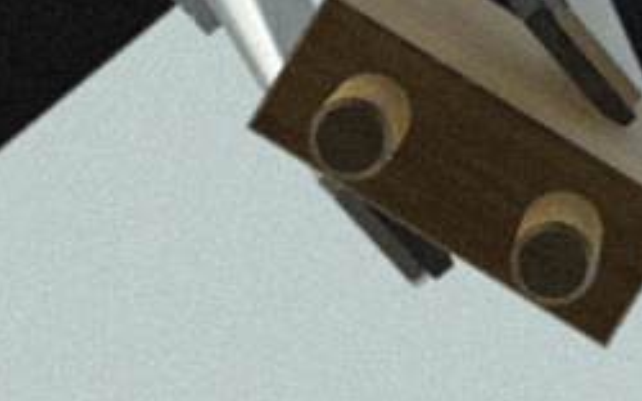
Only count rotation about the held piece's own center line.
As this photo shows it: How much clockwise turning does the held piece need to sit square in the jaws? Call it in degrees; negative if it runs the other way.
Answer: 19
